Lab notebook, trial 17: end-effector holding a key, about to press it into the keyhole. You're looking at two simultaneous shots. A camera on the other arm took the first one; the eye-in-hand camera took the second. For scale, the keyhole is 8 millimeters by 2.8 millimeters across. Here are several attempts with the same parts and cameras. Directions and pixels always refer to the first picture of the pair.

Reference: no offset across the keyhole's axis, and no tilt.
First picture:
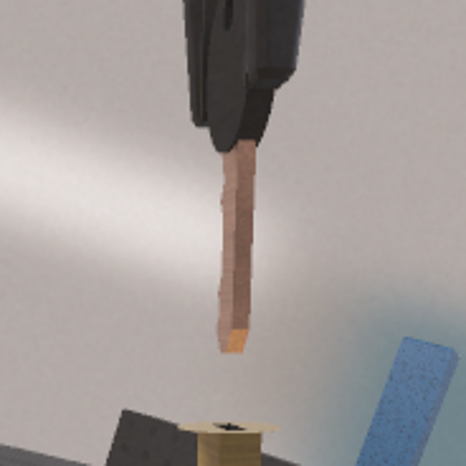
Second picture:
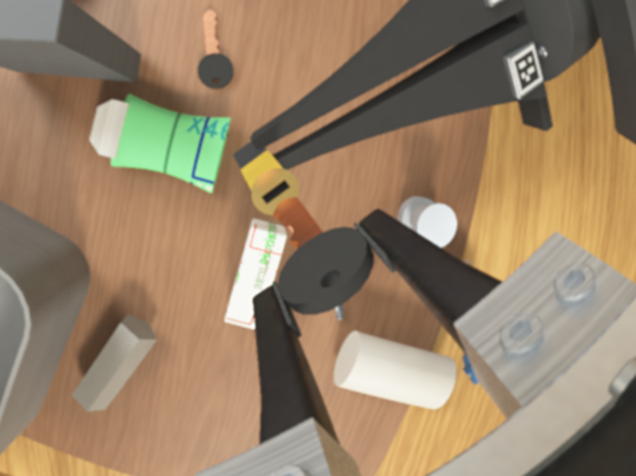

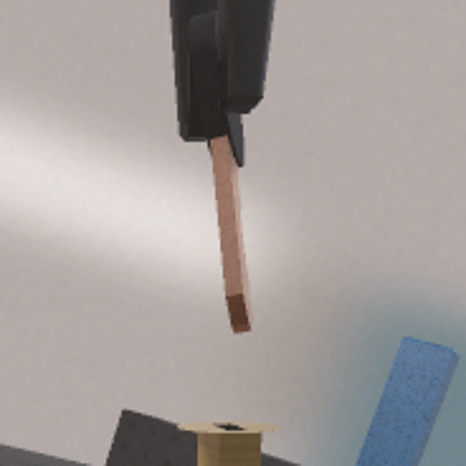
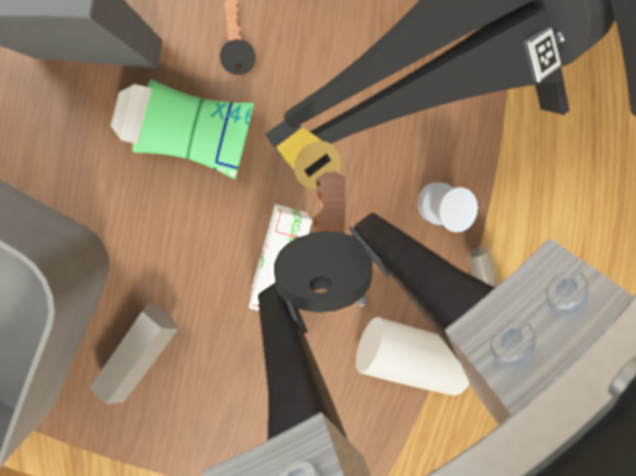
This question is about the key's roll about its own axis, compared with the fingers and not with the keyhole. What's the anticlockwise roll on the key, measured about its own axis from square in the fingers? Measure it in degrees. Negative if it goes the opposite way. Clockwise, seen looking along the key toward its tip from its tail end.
-26
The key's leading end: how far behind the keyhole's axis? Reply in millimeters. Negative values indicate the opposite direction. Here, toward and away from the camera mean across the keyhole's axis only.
0.3
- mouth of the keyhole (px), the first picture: (229, 427)
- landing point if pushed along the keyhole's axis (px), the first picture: (238, 427)

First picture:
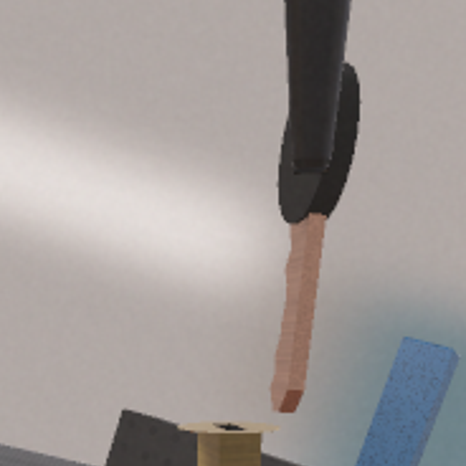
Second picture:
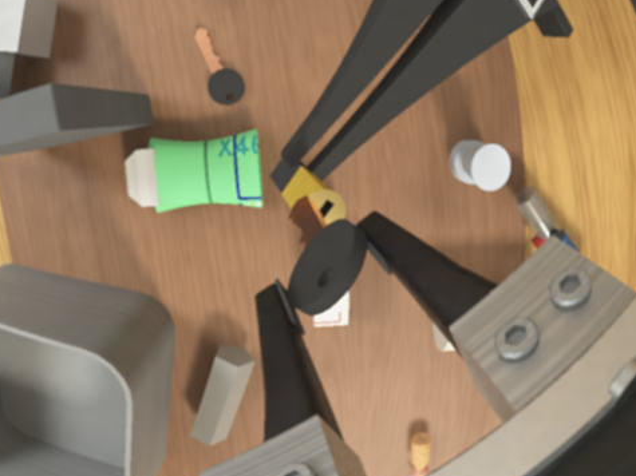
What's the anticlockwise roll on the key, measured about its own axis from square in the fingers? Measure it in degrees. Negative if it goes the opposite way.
19
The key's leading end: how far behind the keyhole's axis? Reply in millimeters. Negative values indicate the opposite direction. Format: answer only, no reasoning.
3.5
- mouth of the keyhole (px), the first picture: (229, 427)
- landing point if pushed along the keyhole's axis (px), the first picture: (283, 425)

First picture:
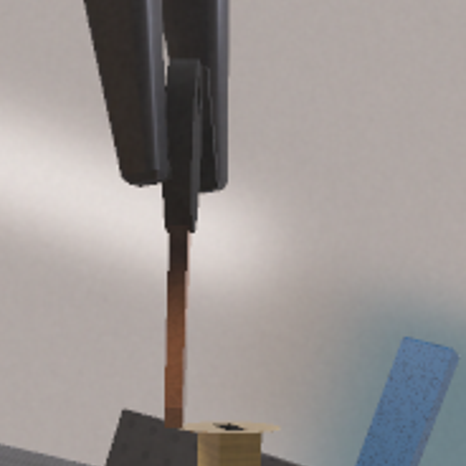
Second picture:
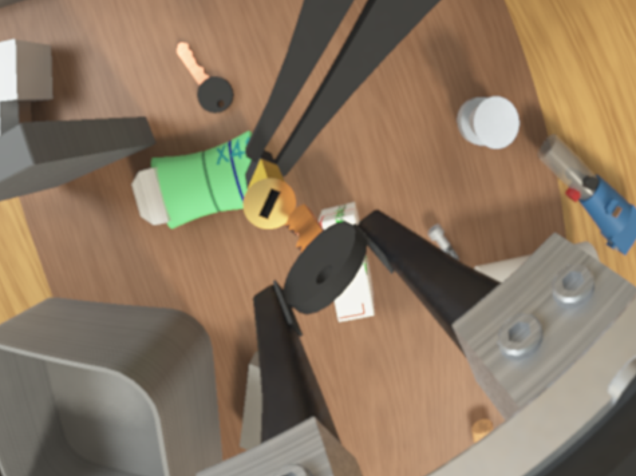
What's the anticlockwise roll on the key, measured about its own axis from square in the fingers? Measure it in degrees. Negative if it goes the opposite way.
14
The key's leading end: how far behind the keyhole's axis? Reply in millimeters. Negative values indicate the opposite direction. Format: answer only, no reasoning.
-1.8
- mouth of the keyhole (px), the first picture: (229, 427)
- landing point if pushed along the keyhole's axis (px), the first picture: (174, 428)

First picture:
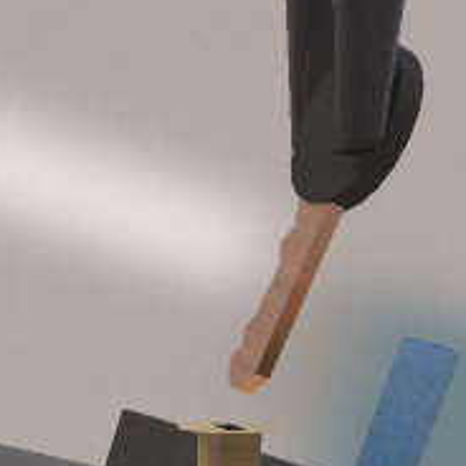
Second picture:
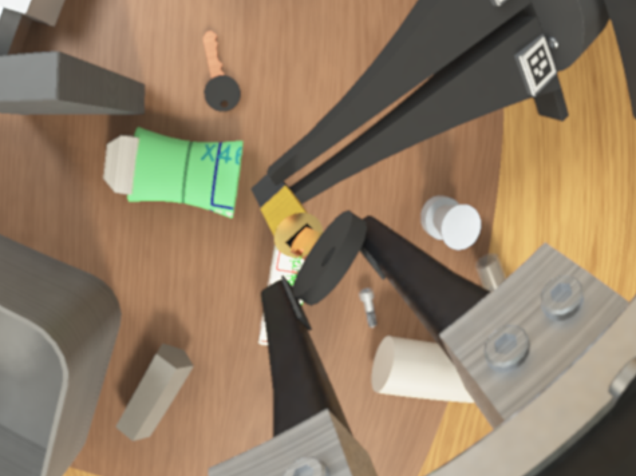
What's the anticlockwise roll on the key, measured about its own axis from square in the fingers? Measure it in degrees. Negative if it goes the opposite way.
21
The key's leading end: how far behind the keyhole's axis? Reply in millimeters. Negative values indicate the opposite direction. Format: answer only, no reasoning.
0.7
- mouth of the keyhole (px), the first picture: (229, 427)
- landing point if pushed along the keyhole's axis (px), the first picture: (238, 426)
